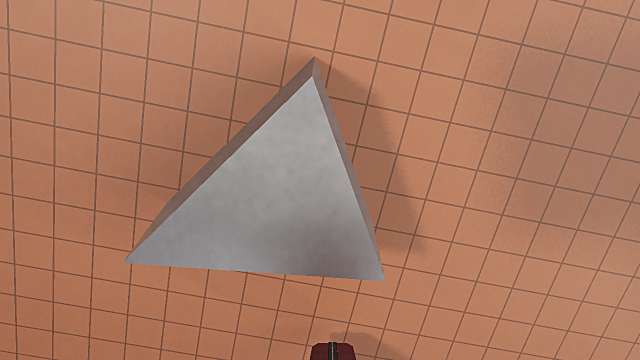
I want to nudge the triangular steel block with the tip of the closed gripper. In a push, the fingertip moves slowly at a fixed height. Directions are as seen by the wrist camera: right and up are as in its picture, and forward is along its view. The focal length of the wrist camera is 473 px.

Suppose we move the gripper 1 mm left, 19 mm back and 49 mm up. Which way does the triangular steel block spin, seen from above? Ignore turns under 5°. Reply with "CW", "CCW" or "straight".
CCW
